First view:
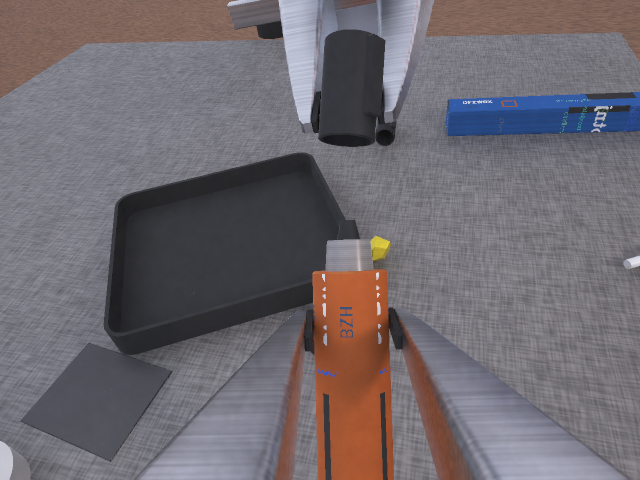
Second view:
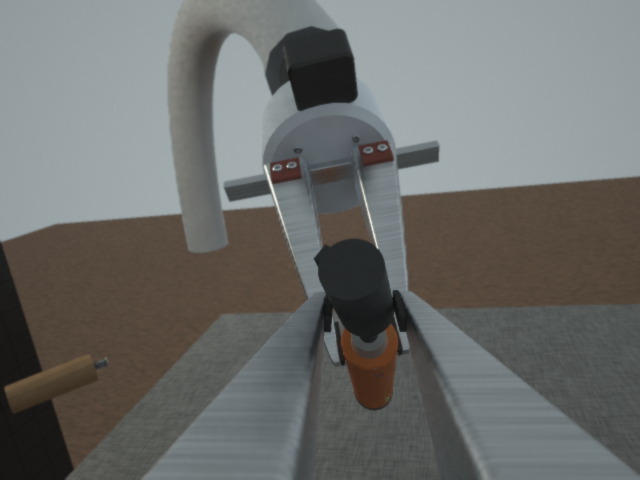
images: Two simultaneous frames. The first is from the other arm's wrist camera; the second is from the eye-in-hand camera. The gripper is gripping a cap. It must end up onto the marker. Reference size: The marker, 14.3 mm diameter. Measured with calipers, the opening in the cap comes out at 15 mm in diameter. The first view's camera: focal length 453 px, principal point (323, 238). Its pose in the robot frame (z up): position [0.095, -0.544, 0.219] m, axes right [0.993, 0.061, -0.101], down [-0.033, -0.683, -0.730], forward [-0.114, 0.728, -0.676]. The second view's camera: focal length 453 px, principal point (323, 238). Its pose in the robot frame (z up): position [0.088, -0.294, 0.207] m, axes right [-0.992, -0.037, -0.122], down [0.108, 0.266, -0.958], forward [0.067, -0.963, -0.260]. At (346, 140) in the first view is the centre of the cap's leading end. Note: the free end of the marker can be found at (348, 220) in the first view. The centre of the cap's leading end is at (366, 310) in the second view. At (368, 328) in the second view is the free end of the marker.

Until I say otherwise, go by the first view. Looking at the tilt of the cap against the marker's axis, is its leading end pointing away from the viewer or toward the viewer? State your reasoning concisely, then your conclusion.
Leading end at (346, 140)
20 mm back along its center line: (350, 75)
If it were straight, that would be at (344, 76)
The difference has a component of 0.8 px toward the viewer
At about 1.32 px/mm, that's 0.8 / 1.32 = 0.6 mm
Its tail end leans asin(0.6 / 20) = 2° that way, so its leading end points away from the viewer
Final answer: away
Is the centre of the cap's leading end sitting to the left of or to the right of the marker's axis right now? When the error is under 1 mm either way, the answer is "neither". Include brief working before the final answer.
Leading end at (346, 140), marker at (348, 220)
Gap along the axis ≈ 24.4 mm
Pushed straight on, it lands at (348, 221)
Its miss has a component of 0.8 px to the right
Scale that way ≈ 3.36 px/mm
Offset = 0.8 / 3.36 = 0.2 mm
Final answer: neither
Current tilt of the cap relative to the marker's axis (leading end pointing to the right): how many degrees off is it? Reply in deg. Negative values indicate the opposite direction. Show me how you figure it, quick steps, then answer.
Leading end at (346, 140)
20 mm back along its center line: (350, 75)
If it were straight, that would be at (344, 76)
The difference has a component of 6.3 px to the right
At about 3.29 px/mm, that's 6.3 / 3.29 = 1.9 mm
Its tail end leans asin(1.9 / 20) = 5° that way, so its leading end points to the left
Final answer: -5
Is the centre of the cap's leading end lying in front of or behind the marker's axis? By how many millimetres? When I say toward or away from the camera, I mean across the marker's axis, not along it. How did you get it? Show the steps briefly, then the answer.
The first view: leading end at (346, 140), marker at (348, 220)
The second view: leading end at (366, 310), marker at (368, 328)
Let g be the gap along the axis, d the offset away from the first view's camera, and s the offset to the right in the first view
s ≈ 0.2 mm
In the first view it looks 24.1 mm out along the axis: 1.0 g - 0.08 d = 24.1
In the second view it looks 5.5 mm out along the axis: 0.3 g - 0.95 d - 0.08 s = 5.5
Solving: g = 24.2 mm, d = 1.9 mm
Final answer: 1.9 mm behind
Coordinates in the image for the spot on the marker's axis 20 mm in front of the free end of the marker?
(345, 153)
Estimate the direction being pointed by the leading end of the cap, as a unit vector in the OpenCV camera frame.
[-0.07, 1.00, -0.01]
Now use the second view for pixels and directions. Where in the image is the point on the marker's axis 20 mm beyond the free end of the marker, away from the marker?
(366, 309)
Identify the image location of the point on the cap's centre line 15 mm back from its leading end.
(359, 291)
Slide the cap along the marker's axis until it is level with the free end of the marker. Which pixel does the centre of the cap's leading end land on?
(368, 333)
